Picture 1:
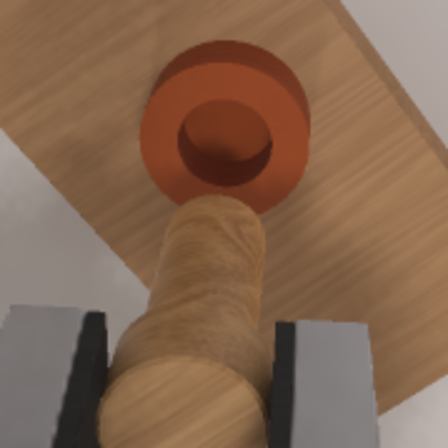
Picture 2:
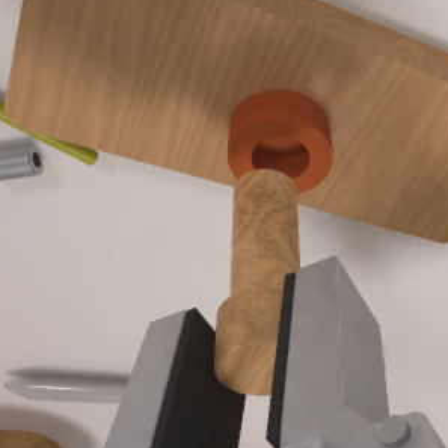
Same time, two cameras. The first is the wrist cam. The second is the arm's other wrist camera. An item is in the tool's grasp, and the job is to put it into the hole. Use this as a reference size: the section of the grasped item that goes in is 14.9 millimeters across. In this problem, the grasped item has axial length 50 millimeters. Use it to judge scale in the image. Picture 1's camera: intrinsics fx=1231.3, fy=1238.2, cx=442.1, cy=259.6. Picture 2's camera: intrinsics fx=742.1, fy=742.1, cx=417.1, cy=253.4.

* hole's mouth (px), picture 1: [225, 143]
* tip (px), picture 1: [215, 240]
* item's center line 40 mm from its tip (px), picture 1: [191, 385]
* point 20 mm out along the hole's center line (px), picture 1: [215, 194]
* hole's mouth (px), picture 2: [280, 159]
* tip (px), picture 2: [265, 192]
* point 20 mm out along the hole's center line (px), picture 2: [282, 213]
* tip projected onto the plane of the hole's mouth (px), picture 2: [265, 139]
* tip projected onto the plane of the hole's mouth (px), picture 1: [224, 187]
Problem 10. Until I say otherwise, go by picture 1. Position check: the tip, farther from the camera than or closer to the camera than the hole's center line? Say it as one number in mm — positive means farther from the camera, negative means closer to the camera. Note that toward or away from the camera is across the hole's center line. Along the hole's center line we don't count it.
8
